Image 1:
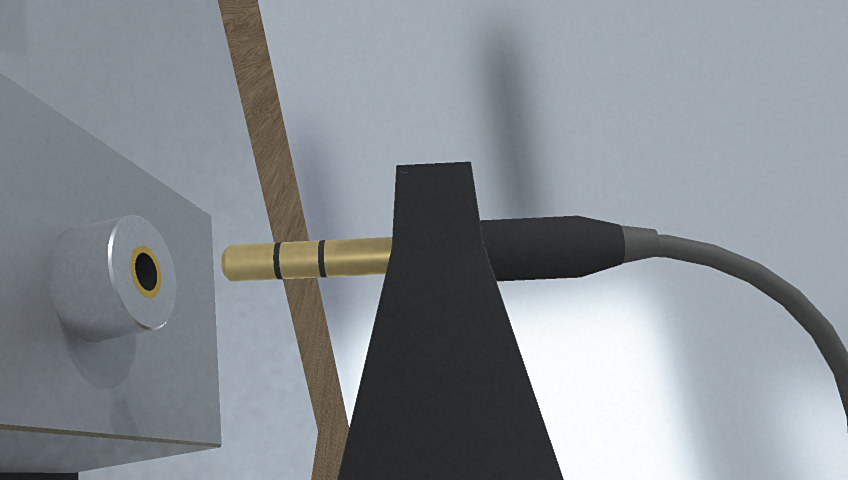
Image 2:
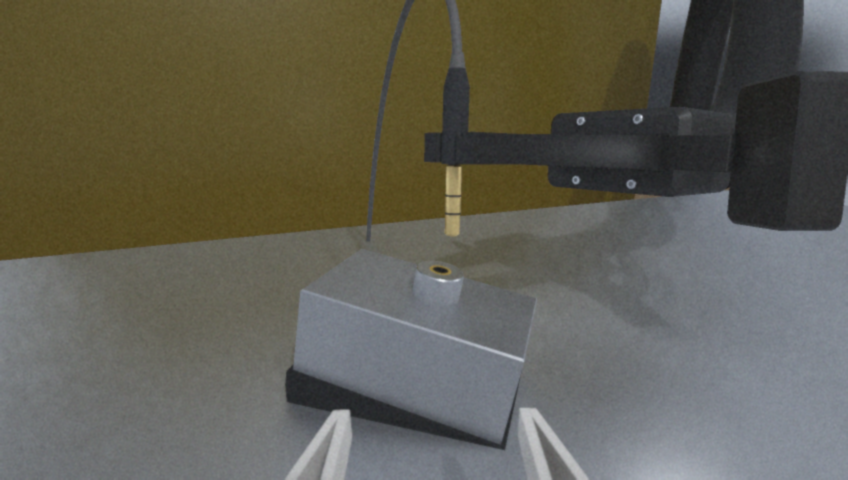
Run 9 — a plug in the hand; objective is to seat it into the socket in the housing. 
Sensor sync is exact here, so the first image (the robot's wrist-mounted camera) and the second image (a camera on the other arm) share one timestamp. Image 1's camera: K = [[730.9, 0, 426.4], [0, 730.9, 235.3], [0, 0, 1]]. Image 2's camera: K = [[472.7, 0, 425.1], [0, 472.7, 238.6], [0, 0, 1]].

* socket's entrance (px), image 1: [146, 271]
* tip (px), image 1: [225, 263]
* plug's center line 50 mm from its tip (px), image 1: [516, 249]
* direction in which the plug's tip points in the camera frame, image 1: [-1.00, 0.05, 0.01]
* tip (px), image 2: [452, 235]
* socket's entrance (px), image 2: [440, 270]
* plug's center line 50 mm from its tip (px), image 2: [455, 114]
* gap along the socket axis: 15.9 mm
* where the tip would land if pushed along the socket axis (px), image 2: [445, 269]
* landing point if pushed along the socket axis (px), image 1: [141, 281]

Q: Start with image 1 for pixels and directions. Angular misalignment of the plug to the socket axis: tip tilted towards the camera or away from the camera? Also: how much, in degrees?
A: towards, 8°

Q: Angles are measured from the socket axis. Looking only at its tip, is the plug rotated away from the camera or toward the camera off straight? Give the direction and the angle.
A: Toward the camera, 8°

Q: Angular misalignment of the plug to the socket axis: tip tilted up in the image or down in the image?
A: up

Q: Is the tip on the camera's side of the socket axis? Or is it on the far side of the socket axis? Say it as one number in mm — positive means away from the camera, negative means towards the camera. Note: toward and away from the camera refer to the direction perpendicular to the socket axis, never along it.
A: -2.2

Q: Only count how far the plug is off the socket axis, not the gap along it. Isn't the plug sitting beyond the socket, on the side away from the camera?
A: No

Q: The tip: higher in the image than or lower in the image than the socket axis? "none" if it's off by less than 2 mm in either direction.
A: none

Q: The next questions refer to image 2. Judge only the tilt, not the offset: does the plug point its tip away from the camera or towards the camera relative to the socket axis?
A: towards

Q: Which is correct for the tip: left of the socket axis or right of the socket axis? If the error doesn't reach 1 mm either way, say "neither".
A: right

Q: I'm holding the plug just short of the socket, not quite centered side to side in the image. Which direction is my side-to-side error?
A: Rightward.
